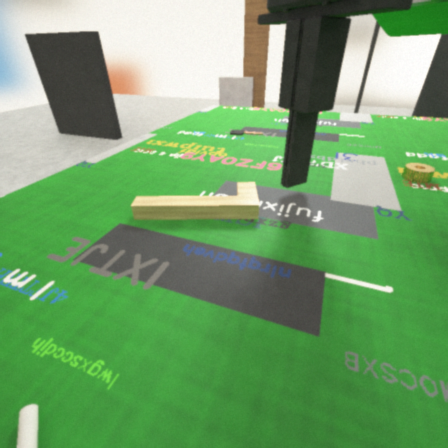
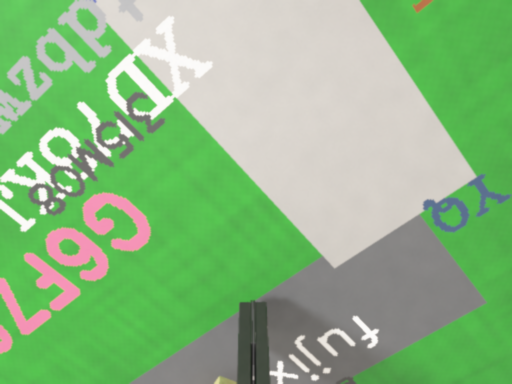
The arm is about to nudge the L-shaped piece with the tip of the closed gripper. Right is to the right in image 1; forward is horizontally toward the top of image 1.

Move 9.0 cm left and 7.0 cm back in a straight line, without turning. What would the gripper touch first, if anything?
The L-shaped piece
